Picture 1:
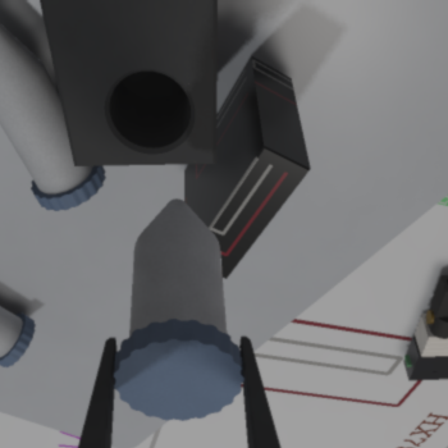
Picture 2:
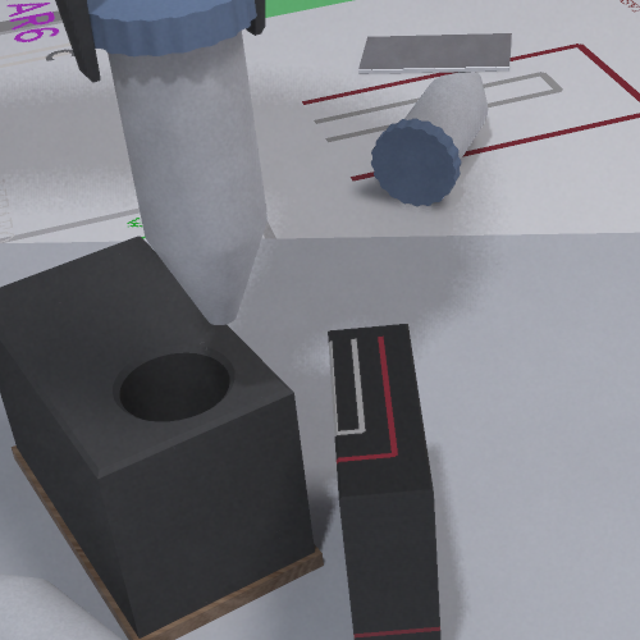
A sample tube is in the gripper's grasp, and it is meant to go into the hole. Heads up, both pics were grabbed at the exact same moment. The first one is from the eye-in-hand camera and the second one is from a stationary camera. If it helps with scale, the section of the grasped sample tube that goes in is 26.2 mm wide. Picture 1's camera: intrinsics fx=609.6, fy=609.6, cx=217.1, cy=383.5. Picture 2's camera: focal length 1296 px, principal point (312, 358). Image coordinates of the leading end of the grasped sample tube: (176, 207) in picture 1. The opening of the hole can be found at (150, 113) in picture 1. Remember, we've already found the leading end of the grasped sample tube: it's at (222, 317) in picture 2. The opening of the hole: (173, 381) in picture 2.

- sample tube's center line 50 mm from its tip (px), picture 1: (178, 315)
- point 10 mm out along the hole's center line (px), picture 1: (149, 131)
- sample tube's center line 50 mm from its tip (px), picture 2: (186, 107)
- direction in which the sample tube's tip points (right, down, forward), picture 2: [0.10, 0.82, 0.57]
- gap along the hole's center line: 25.7 mm
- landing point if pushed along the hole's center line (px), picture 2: (236, 406)
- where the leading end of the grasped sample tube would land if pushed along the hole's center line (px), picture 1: (177, 161)

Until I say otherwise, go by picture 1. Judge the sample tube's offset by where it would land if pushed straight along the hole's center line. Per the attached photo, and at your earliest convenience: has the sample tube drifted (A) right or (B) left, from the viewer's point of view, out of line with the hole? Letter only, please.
A

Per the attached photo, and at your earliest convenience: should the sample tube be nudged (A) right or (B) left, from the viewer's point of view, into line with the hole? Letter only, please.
B

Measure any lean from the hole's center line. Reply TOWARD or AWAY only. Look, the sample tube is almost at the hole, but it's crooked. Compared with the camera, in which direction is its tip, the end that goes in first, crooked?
AWAY

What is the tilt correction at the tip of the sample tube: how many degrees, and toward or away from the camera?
2.5° toward the camera

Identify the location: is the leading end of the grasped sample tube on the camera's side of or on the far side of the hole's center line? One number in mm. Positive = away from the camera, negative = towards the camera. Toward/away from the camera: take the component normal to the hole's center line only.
+16.9

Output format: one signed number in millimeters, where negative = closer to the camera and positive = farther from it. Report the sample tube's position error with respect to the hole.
16.9
